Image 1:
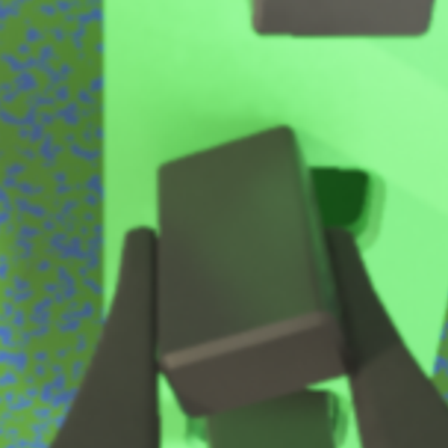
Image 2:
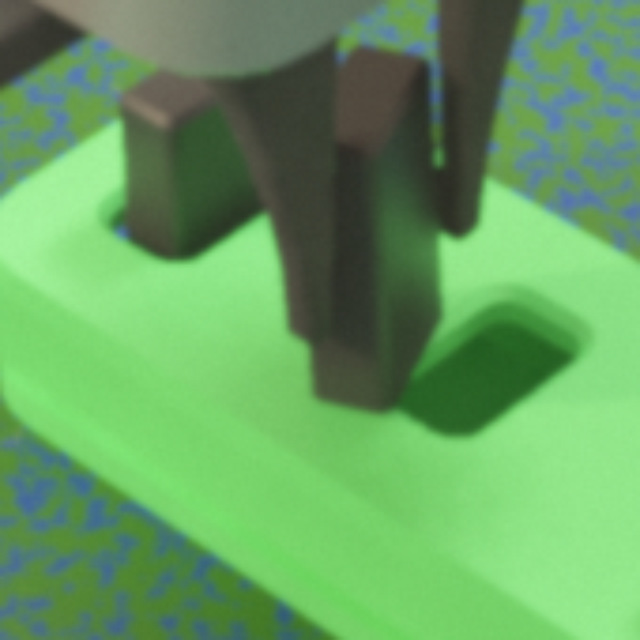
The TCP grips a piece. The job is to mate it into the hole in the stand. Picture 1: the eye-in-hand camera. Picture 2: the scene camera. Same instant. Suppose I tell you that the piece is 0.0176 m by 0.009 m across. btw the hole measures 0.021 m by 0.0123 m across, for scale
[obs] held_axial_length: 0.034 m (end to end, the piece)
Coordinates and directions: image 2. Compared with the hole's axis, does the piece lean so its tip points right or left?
Right

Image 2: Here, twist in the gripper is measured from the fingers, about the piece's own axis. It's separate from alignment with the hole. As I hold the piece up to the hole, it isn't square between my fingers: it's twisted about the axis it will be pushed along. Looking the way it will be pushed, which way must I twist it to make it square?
Clockwise

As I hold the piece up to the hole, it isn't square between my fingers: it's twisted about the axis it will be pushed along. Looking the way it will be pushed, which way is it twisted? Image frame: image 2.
Counterclockwise

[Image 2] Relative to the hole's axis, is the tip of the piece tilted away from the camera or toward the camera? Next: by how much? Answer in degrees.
2 degrees toward

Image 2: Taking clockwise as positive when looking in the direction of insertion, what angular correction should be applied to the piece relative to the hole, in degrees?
22°

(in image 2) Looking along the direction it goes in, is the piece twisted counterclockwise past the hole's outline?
Yes.

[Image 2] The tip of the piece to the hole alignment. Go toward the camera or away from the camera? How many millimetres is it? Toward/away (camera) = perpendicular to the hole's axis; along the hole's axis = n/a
1.0 mm away

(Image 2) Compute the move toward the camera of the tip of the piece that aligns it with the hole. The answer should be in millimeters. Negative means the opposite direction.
-1.0

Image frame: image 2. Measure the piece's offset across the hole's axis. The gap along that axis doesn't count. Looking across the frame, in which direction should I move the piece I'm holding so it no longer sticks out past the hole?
To the right.

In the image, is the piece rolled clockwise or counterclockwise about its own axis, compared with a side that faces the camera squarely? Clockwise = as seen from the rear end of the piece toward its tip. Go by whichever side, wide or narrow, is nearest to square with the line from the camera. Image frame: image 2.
Clockwise
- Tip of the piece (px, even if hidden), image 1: (232, 168)
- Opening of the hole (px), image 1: (290, 212)
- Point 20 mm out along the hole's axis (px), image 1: (311, 331)
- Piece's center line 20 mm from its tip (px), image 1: (245, 277)
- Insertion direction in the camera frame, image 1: [-0.02, -0.52, 0.86]
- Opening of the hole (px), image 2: (481, 358)
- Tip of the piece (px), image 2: (378, 360)
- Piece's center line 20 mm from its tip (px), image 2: (369, 205)
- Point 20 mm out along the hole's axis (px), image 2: (484, 206)
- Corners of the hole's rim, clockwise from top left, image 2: (367, 381), (502, 282), (595, 336), (460, 439)
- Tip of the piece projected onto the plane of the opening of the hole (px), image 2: (378, 363)
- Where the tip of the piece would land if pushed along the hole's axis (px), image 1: (232, 166)

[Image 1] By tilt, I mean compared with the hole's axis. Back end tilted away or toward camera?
toward

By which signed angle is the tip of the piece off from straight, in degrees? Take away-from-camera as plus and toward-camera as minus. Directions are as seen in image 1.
+3°
